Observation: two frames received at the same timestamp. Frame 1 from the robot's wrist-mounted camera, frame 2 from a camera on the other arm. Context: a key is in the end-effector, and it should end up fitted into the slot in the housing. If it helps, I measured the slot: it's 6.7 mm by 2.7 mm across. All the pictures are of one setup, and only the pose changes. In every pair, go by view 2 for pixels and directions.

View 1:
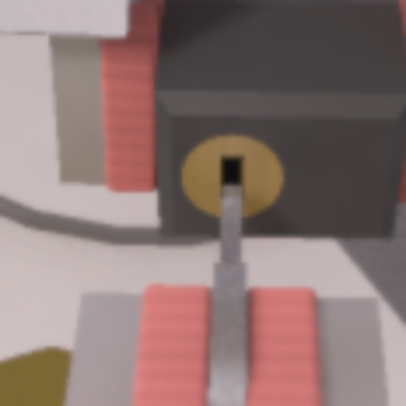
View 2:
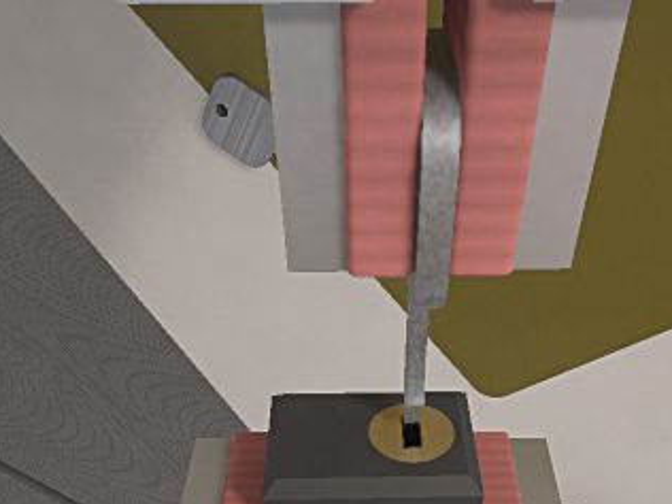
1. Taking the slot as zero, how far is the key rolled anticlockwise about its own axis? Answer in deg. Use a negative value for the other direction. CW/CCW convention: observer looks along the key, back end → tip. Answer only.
0

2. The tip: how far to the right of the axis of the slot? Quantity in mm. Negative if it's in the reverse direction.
0.0

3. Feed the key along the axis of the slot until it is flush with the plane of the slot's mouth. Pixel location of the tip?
(411, 432)

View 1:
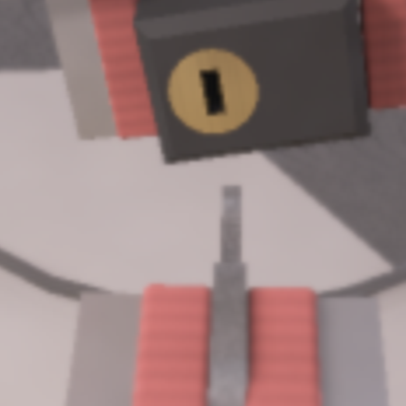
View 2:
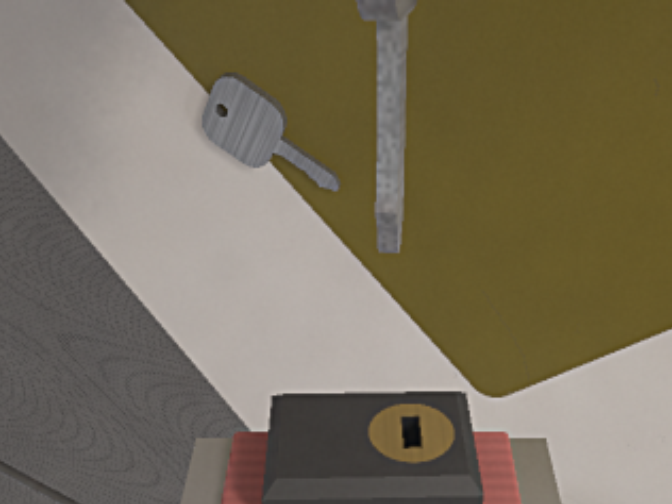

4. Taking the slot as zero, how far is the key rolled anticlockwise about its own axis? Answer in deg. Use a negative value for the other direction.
-11

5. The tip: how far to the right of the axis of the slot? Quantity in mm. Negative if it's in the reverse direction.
-3.7

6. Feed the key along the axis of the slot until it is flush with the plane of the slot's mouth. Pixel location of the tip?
(385, 429)

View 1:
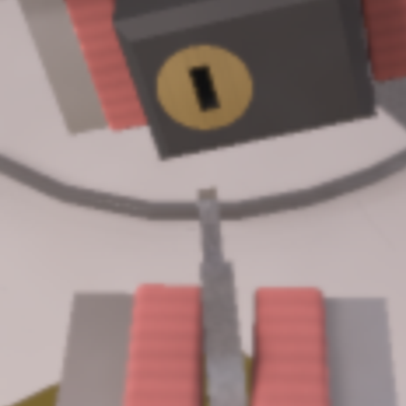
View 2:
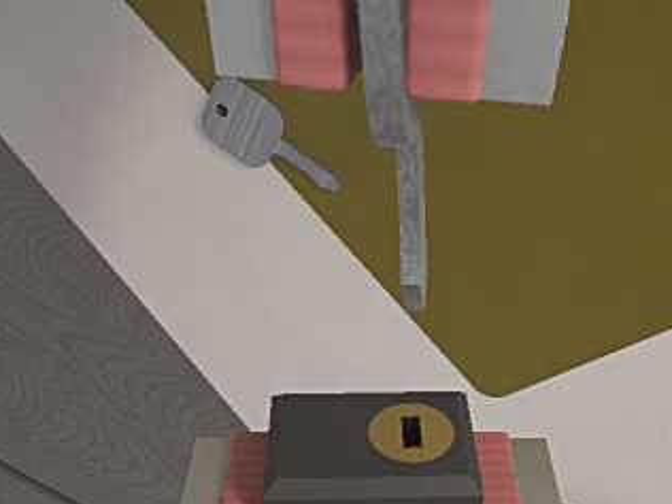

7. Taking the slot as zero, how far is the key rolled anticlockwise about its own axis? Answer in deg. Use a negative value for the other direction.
-12

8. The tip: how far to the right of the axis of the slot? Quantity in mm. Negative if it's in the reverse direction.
-0.4

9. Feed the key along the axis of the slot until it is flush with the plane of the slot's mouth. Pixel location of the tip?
(409, 418)

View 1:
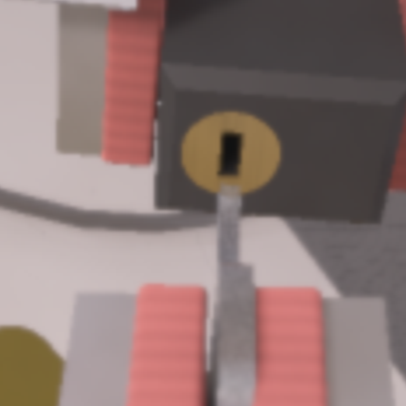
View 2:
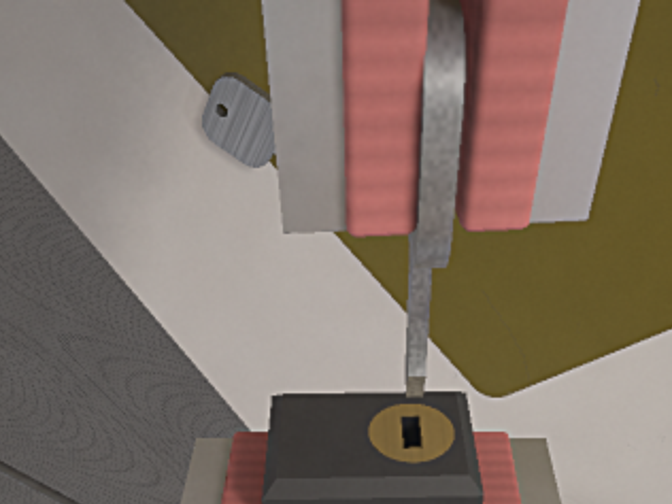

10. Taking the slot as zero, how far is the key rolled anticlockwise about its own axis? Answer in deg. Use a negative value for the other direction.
0

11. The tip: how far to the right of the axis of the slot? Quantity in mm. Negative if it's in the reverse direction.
0.1

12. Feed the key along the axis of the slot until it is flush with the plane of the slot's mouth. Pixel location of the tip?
(412, 431)
